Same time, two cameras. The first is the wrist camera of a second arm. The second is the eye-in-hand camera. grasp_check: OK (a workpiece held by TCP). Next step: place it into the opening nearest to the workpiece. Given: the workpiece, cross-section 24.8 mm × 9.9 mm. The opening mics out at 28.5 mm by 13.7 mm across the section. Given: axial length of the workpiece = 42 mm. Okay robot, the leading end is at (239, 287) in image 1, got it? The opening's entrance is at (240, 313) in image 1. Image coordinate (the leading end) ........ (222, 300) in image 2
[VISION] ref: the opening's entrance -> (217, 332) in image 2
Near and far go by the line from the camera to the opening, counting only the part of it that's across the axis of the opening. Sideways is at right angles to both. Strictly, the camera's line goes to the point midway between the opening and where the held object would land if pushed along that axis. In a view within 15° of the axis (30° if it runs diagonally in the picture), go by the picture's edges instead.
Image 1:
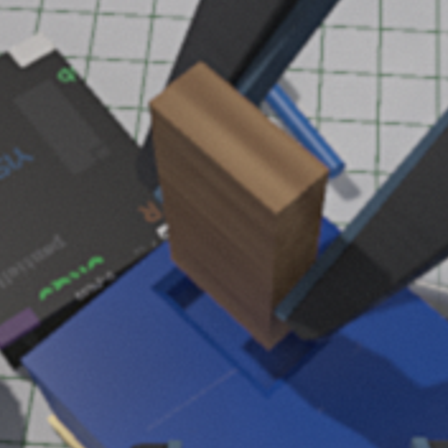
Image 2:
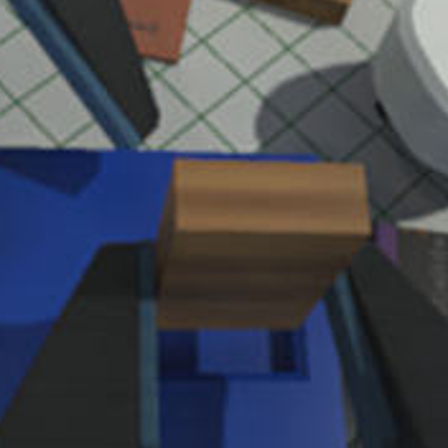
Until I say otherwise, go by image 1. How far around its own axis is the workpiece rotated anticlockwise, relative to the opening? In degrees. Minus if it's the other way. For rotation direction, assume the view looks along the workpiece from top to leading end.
0.0

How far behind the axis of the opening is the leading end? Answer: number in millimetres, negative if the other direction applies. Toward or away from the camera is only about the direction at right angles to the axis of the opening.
-2

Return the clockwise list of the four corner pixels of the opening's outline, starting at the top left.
(164, 287), (215, 245), (318, 339), (267, 385)

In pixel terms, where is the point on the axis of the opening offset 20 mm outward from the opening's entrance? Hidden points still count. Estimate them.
(239, 260)

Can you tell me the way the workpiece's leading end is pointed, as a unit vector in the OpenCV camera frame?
[0.00, 0.36, 0.93]

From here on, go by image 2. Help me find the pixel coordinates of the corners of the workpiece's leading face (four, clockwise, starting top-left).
(147, 271), (292, 273), (297, 330), (148, 329)

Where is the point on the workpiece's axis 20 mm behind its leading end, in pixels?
(242, 258)

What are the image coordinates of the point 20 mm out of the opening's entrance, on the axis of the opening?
(235, 295)

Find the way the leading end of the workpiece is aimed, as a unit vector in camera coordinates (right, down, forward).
[-0.12, 0.41, 0.90]

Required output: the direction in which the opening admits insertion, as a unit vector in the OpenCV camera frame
[-0.11, 0.42, 0.90]

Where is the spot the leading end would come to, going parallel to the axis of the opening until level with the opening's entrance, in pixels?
(210, 325)

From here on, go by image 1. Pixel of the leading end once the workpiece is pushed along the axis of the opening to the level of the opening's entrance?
(239, 321)

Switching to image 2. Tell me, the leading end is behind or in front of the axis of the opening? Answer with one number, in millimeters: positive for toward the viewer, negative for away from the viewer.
-1
